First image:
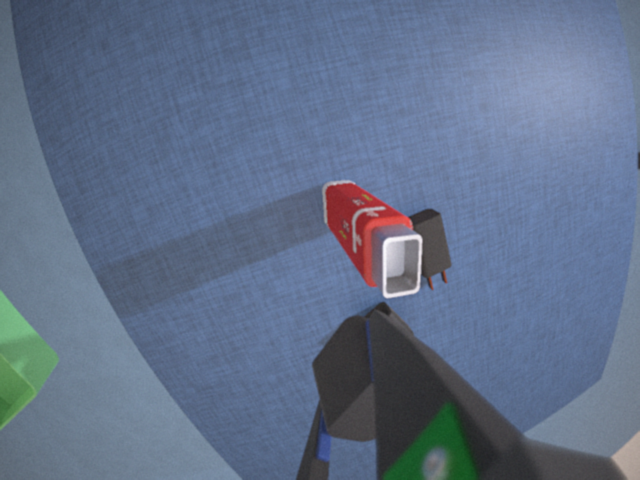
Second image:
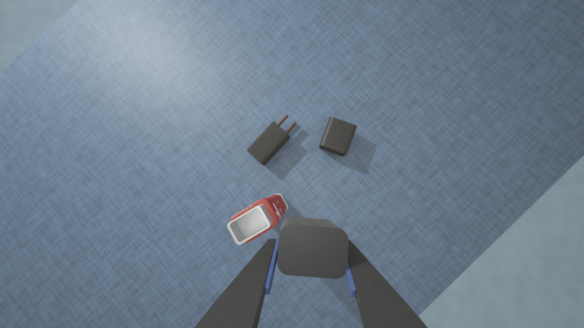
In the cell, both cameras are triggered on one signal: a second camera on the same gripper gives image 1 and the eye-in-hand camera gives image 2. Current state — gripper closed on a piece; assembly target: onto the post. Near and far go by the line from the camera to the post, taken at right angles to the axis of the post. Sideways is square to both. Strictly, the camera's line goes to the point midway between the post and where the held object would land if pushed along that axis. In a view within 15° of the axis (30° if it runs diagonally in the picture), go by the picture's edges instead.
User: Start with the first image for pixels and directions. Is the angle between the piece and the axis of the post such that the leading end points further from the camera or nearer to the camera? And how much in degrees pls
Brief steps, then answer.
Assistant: If it were straight, the piece would be seen about 40° from end-on
It's seen about 45° from end-on
Its tail end leans 45 - 40 = 5° further from the camera, so its leading end points nearer to the camera
=> 5° nearer
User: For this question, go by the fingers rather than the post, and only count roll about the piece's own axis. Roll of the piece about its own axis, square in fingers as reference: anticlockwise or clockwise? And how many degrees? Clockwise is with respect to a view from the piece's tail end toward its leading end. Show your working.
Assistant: Across its leading end, its midline runs from (329, 375) to (373, 320)
Square in the fingers, that would run from (331, 376) to (370, 319)
So it's rolled about 5° clockwise
=> 5° clockwise
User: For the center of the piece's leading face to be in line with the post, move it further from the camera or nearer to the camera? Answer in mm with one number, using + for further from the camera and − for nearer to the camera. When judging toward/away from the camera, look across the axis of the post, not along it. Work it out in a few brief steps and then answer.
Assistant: The first image: leading end at (350, 349), post at (402, 267)
The second image: leading end at (307, 236), post at (248, 225)
Let g be the gap along the axis, d the offset away from the first image's camera, and s the offset to the right in the first image
s ≈ -34.3 mm
In the first image it looks 9.4 mm out along the axis: 0.55 g + 0.81 d + 0.2 s = 9.4
In the second image it looks -23.8 mm out along the axis: 0.3 g - 0.89 d + 0.35 s = -23.8
Solving: g = 6.7 mm, d = 15.5 mm
=> -15.5
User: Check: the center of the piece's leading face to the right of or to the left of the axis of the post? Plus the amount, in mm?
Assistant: 34.3 mm left
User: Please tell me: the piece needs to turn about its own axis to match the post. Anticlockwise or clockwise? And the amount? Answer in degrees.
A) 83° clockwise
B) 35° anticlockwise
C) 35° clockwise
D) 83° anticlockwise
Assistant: B
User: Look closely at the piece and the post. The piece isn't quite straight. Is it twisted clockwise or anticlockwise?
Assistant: clockwise
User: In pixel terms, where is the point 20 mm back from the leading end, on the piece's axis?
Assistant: (364, 385)
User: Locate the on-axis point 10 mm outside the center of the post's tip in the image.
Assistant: (413, 278)
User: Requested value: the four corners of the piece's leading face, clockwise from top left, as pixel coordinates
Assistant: (349, 310), (394, 328), (350, 381), (306, 368)
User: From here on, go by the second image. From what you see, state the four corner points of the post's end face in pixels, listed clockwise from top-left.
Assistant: (226, 224), (259, 204), (271, 226), (237, 246)
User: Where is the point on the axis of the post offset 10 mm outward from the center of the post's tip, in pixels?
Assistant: (244, 228)
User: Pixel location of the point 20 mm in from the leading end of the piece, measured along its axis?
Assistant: (310, 244)
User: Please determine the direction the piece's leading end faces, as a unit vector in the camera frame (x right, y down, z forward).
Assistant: [-0.01, 0.12, 0.99]
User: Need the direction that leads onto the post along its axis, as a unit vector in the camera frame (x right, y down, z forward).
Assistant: [0.06, 0.08, 0.99]
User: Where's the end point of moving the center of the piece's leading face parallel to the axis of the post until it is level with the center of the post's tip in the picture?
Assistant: (306, 234)
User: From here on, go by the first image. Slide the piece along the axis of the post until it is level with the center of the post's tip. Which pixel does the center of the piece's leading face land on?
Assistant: (346, 340)
